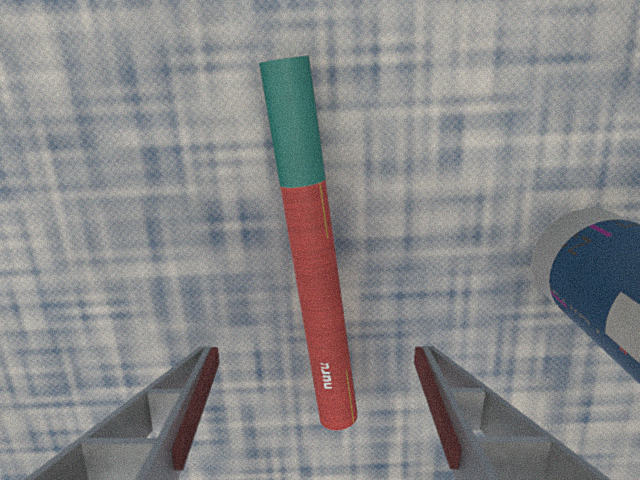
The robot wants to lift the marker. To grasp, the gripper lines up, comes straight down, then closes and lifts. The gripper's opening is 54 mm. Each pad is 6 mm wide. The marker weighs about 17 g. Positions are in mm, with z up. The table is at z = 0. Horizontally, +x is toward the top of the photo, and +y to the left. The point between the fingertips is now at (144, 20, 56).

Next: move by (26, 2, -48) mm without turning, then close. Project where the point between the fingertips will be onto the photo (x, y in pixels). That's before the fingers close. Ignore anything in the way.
(310, 217)

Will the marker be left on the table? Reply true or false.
false
